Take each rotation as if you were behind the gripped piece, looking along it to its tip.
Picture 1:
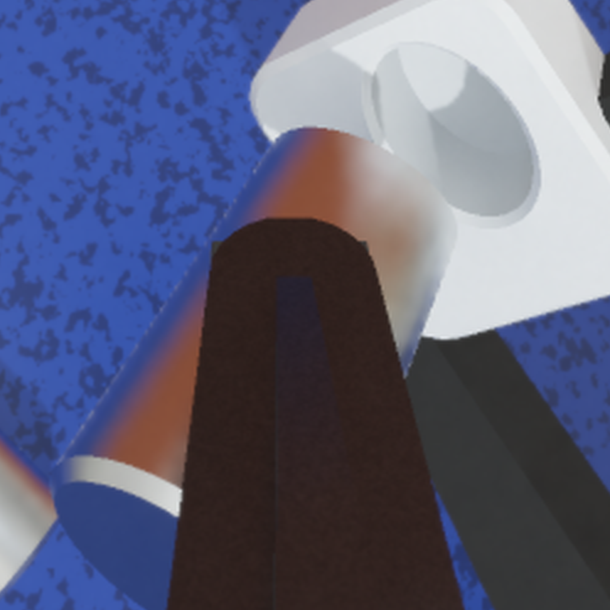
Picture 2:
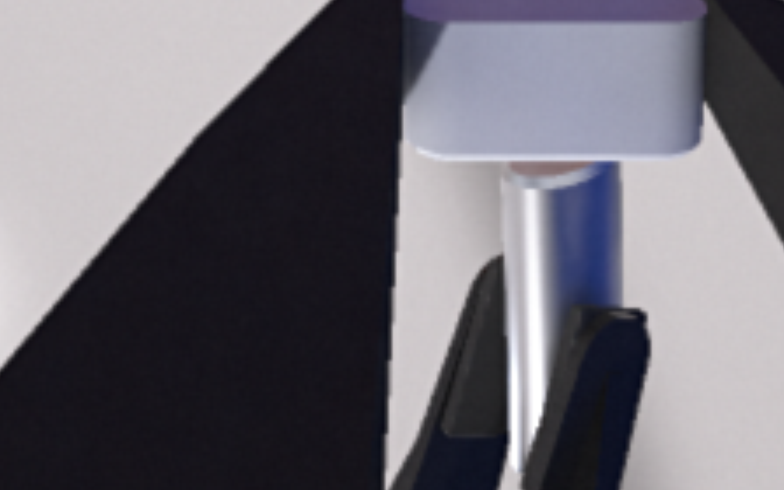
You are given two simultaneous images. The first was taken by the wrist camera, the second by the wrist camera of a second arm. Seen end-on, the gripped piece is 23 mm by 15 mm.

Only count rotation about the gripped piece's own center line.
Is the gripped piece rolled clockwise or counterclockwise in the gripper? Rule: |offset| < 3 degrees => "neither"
Clockwise
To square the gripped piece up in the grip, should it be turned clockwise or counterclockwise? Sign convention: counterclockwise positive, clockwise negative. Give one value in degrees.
+16
